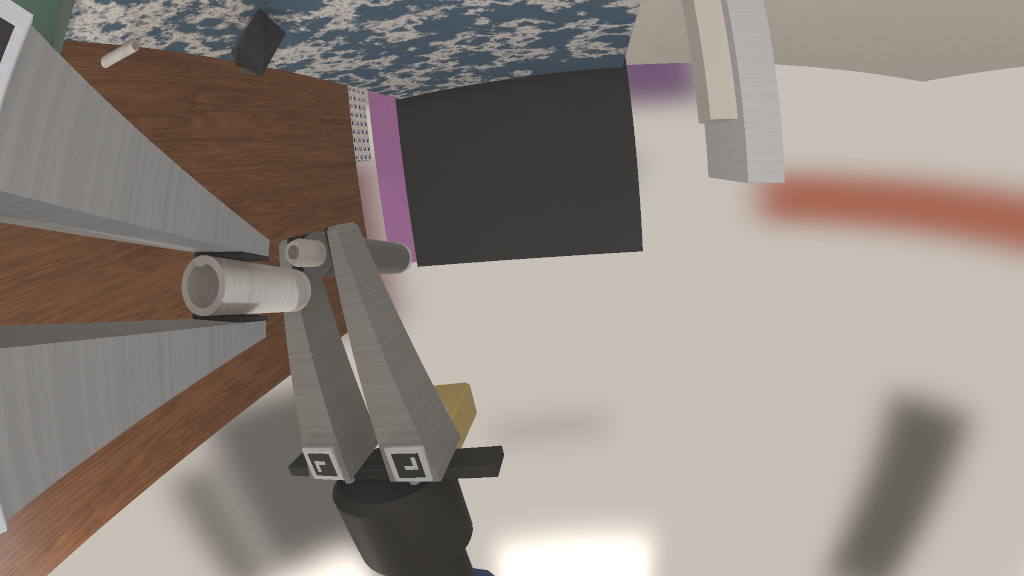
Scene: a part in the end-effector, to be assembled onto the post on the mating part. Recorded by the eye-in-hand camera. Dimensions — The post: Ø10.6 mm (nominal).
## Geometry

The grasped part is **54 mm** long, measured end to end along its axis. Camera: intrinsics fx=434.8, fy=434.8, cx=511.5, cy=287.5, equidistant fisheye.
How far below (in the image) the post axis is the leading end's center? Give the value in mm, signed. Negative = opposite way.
13.7
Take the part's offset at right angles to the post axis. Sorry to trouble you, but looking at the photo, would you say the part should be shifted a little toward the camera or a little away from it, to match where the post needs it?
away
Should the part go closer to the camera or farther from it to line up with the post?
Farther
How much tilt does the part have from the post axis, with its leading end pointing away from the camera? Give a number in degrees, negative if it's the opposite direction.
10.0
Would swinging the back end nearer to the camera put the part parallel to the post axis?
no
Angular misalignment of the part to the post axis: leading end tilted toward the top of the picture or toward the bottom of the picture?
down
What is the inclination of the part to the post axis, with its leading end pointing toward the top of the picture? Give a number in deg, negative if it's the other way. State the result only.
-3.9
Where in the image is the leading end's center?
(293, 290)
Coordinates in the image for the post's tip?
(293, 252)
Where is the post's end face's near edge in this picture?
(302, 252)
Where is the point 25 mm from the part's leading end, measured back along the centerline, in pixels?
(258, 288)
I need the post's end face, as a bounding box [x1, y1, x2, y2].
[284, 241, 302, 263]
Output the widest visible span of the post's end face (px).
23
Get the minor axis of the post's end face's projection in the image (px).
17
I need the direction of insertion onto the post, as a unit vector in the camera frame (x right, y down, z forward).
[0.14, -0.04, 0.99]
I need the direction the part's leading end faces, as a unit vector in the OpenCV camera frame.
[-0.04, 0.03, 1.00]
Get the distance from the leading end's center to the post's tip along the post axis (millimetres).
1.9
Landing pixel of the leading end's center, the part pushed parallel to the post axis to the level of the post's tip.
(296, 290)
